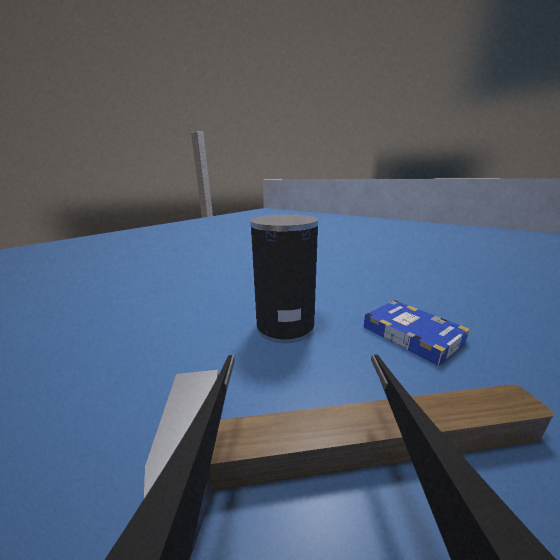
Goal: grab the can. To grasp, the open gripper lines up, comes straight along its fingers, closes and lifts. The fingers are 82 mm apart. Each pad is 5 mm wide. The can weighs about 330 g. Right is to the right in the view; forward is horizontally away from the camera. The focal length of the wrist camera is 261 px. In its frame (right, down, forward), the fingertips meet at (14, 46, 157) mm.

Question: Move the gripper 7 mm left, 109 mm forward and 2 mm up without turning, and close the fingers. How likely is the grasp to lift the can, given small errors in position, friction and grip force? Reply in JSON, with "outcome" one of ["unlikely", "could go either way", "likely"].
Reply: {"outcome": "unlikely"}

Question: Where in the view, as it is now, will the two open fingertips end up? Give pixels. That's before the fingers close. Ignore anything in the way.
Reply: (245, 284) and (328, 283)

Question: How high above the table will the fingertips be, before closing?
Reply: 63 mm

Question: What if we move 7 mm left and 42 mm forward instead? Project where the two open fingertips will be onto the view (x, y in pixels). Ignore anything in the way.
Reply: (234, 321) and (343, 320)
